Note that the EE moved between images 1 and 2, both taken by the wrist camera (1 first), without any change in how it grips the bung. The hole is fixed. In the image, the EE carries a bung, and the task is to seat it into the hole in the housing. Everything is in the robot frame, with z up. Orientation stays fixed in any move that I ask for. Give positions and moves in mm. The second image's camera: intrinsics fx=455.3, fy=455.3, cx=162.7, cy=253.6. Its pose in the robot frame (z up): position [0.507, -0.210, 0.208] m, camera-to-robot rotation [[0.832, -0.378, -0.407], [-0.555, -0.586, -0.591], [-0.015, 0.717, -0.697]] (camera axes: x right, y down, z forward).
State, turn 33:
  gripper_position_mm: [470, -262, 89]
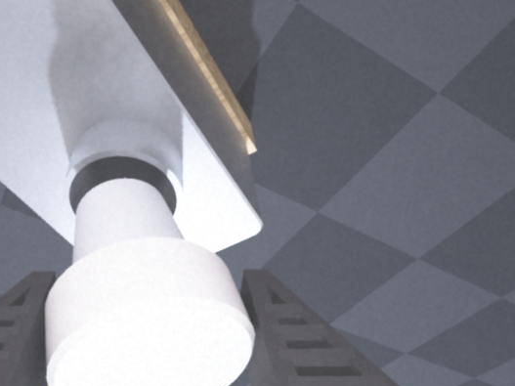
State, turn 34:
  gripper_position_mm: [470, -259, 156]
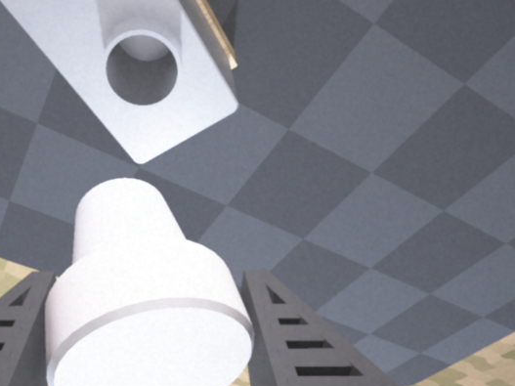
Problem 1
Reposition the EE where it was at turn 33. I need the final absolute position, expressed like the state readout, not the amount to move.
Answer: [470, -262, 89]
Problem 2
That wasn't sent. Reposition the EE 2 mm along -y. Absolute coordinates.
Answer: [470, -261, 156]
